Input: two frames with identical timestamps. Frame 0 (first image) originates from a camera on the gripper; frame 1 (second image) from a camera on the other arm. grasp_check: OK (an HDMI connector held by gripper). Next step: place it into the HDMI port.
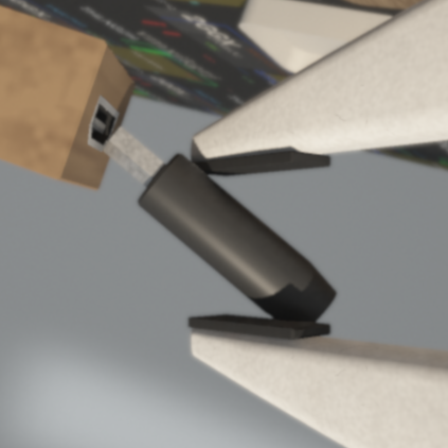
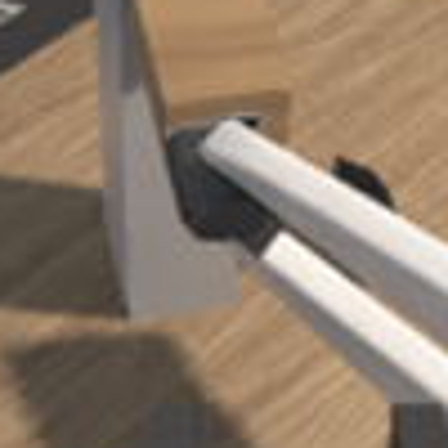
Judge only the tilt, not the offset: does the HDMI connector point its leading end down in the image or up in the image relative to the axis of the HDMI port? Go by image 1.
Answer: up

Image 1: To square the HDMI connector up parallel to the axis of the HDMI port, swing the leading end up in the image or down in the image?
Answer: down

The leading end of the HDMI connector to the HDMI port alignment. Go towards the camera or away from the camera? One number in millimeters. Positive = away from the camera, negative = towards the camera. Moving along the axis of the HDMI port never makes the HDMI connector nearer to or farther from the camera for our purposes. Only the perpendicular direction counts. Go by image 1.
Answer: -6.9

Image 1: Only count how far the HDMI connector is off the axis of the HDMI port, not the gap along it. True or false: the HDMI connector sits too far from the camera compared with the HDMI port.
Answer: True

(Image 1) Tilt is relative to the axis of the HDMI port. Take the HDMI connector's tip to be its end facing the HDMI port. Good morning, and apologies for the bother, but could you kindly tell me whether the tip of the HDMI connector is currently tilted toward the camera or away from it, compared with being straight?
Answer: Toward

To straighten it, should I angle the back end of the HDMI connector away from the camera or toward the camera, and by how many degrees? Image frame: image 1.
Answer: Toward the camera, 2 degrees
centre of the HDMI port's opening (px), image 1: [102, 126]
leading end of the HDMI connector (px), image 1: [114, 141]
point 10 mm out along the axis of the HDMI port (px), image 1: [165, 148]
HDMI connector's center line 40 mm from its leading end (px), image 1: [312, 308]
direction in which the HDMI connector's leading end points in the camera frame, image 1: [-0.76, -0.65, 0.05]
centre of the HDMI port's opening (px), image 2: [228, 124]
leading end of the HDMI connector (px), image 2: [198, 129]
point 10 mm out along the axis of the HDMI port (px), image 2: [238, 158]
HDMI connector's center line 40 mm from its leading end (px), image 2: [227, 221]
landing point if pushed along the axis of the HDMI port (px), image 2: [197, 125]
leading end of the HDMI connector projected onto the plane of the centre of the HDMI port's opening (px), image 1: [108, 139]
